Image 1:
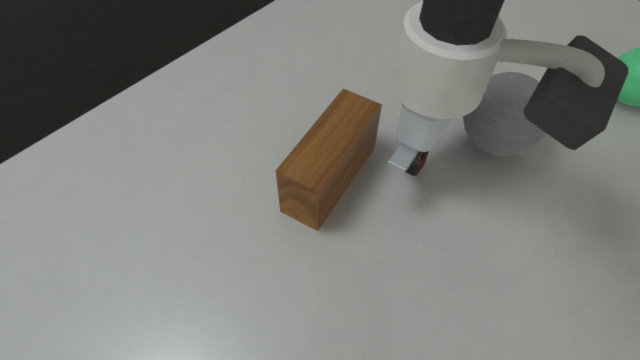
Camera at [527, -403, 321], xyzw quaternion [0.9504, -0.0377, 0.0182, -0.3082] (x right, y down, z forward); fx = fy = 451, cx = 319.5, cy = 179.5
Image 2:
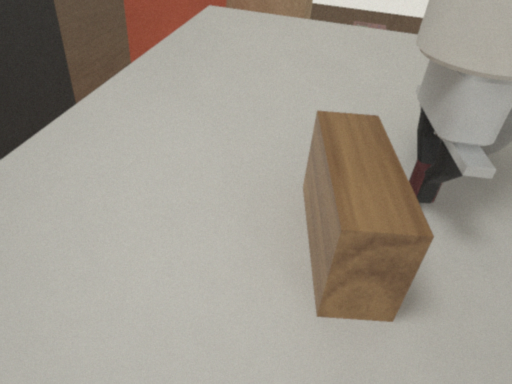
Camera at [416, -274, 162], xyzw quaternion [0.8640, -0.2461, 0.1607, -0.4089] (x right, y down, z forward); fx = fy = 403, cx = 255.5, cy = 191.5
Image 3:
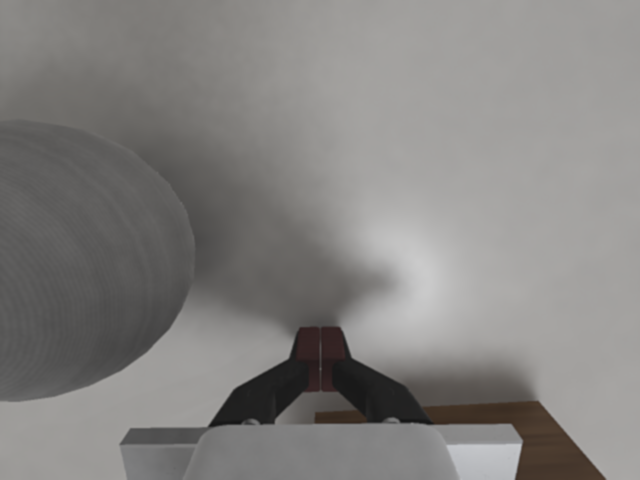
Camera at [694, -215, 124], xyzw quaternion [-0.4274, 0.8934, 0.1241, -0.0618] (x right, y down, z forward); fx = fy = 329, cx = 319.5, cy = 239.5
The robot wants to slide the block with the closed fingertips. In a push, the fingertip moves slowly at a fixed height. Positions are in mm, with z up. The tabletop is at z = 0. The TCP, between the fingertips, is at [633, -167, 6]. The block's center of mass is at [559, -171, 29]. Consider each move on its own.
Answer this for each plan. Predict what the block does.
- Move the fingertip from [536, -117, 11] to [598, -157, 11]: It slides, and turns clockwise by about 45° (seen from above).
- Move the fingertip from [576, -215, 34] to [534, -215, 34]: It slides, and turns clockwise by about 20° (seen from above).
